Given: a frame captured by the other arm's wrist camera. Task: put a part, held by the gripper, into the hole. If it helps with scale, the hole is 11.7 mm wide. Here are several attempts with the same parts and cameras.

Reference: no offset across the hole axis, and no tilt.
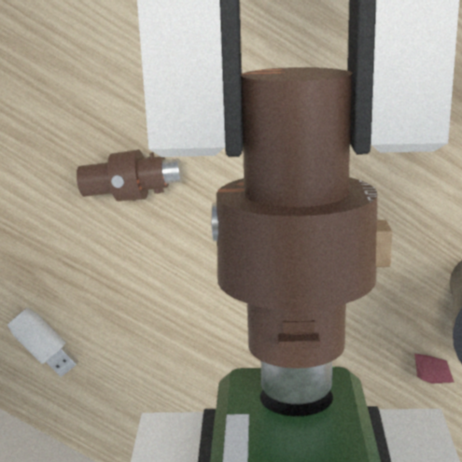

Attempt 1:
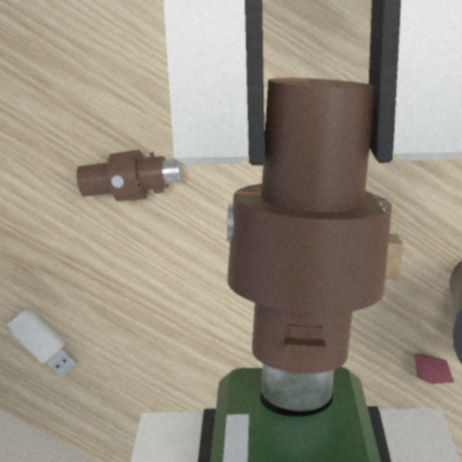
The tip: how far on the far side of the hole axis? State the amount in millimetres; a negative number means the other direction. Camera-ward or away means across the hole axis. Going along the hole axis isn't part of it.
0
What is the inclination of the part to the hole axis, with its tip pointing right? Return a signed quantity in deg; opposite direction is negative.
-4
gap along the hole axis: 1 mm
